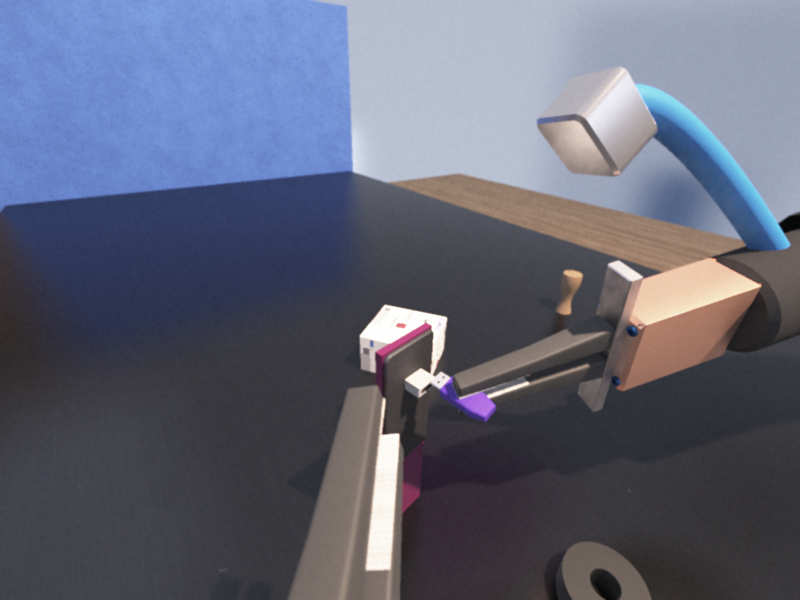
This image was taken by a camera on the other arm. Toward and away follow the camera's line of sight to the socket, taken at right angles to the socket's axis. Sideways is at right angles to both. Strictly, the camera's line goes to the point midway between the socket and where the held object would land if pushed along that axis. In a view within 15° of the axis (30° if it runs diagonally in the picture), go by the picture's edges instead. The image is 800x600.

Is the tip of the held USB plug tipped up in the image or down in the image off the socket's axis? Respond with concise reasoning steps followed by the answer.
Tip at (435, 377)
30 mm back along its center line: (488, 412)
If it were straight, that would be at (490, 410)
The difference has a component of 2.8 px down in the image
At about 2.34 px/mm, that's 2.8 / 2.34 = 1.2 mm
Its tail end leans asin(1.2 / 30) = 2° that way, so its tip points up in the image
=> Up

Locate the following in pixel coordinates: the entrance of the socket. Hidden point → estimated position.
(427, 387)

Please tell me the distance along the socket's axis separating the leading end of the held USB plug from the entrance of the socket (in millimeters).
1.6

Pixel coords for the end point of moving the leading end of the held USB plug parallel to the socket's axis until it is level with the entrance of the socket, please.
(433, 376)
